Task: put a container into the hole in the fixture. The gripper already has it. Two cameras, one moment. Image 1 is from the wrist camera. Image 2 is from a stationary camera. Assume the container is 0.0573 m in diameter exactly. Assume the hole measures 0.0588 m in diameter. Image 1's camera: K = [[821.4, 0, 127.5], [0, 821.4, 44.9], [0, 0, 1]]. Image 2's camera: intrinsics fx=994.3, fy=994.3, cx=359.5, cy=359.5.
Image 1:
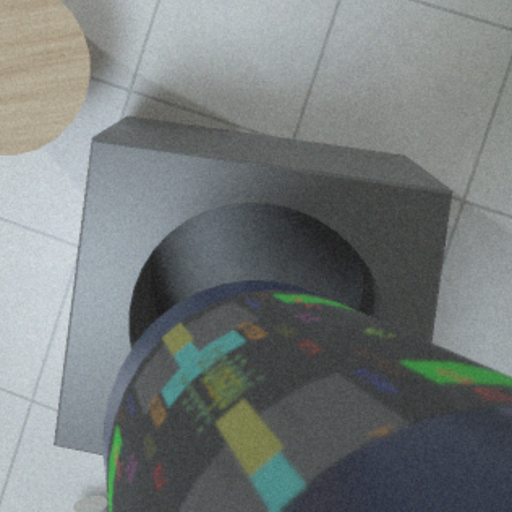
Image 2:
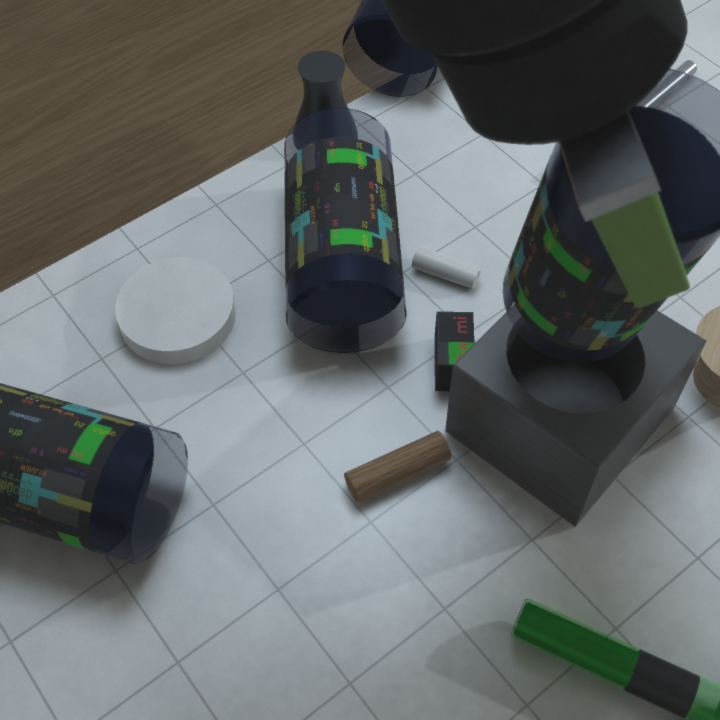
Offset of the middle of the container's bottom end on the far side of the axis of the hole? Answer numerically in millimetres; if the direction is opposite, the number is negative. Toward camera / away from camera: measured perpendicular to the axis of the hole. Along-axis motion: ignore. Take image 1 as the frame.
7

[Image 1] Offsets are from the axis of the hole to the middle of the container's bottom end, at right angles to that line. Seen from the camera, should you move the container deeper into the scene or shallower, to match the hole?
Shallower

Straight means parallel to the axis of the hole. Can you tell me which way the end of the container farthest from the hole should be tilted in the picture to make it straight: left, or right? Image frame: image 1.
Left

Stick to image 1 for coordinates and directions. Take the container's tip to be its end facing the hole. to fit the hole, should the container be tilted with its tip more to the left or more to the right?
right

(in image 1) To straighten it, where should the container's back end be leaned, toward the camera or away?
It should be leaned away from the camera.

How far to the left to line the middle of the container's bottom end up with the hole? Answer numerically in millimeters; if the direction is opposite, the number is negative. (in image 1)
0
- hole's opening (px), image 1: x=255, y=330
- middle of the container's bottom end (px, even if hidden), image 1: x=256, y=438
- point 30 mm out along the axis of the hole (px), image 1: x=256, y=385
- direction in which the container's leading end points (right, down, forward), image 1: [-0.07, 0.17, 0.98]
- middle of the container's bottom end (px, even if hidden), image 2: x=573, y=295
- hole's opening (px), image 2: x=575, y=354
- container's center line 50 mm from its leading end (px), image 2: x=604, y=243
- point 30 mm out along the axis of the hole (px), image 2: x=587, y=312
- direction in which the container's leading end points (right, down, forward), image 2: [-0.01, 0.30, 0.95]
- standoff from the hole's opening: 36 mm
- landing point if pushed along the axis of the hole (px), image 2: x=559, y=345
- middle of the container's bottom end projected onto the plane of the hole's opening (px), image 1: x=255, y=363

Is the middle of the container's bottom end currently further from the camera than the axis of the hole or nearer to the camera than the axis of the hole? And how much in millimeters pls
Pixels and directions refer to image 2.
further, 2 mm

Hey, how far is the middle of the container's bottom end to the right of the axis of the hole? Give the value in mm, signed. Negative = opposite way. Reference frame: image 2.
-7

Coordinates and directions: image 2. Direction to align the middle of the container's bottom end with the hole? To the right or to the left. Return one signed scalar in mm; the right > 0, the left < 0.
7
